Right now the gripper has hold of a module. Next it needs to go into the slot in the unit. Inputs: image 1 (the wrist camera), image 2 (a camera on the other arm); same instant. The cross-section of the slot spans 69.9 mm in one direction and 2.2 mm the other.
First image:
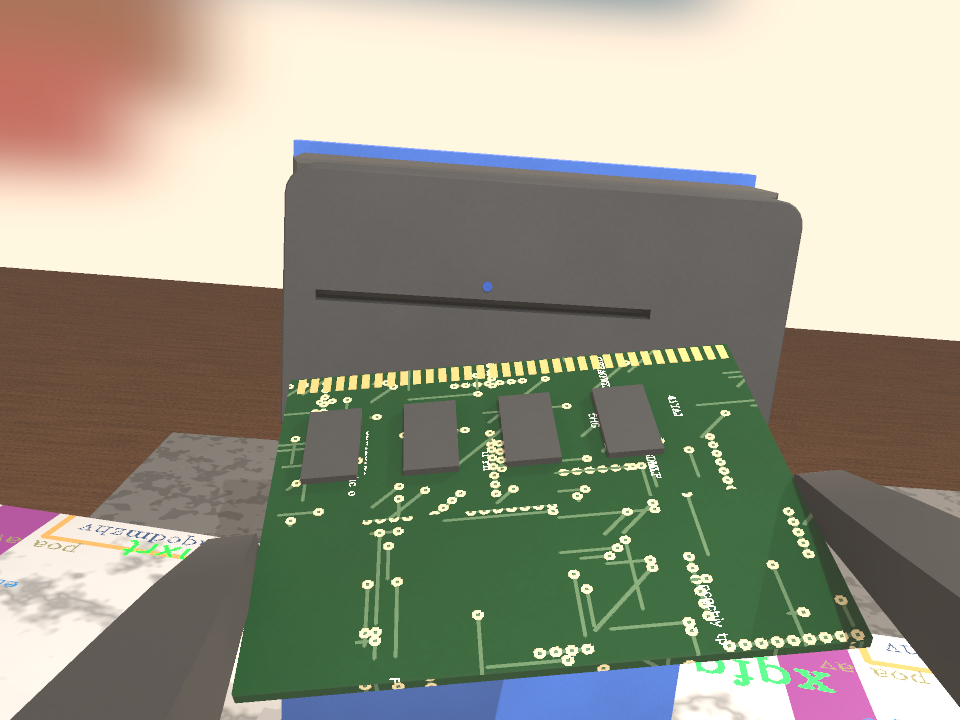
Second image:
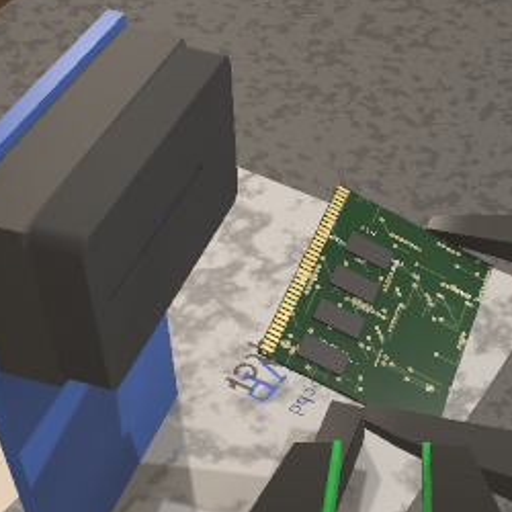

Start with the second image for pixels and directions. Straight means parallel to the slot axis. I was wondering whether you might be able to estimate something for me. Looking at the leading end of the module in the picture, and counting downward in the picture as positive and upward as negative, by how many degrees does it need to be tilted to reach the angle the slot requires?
+14°
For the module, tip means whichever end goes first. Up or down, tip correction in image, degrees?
Down 14°
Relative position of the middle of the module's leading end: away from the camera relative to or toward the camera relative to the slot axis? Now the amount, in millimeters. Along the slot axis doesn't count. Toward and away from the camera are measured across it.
0 mm
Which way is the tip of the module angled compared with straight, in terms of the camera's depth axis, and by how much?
Toward the camera, 14°
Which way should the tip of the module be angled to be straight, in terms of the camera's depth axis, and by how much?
Away from the camera, 14°
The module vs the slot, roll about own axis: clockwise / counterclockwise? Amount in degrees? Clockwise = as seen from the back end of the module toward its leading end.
counterclockwise, 9°
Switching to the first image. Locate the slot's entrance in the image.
[485, 304]
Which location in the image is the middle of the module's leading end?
[509, 365]
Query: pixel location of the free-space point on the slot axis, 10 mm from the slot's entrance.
[489, 315]
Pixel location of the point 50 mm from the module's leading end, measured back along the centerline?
[547, 623]
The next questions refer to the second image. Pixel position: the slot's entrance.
[157, 230]
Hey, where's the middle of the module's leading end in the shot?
[300, 263]
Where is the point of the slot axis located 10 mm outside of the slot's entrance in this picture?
[188, 237]
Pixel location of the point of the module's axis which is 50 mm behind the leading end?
[446, 338]
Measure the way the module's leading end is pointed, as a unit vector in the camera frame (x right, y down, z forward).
[-0.88, -0.43, -0.18]
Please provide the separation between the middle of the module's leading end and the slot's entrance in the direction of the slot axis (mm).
45 mm
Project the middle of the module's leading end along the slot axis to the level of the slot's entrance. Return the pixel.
[157, 230]
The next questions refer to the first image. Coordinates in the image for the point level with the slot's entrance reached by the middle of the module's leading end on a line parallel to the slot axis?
[486, 304]
